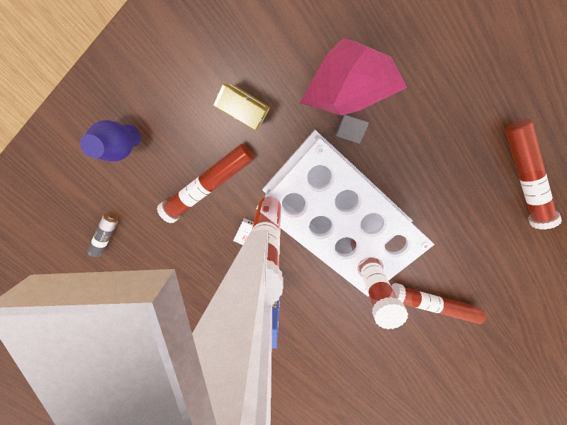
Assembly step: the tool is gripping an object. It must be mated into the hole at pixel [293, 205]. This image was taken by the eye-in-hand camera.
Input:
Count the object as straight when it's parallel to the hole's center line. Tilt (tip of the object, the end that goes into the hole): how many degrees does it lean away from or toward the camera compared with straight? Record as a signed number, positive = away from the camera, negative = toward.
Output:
3°

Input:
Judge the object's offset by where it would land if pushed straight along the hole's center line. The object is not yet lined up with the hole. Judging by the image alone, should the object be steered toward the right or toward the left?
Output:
Toward the right
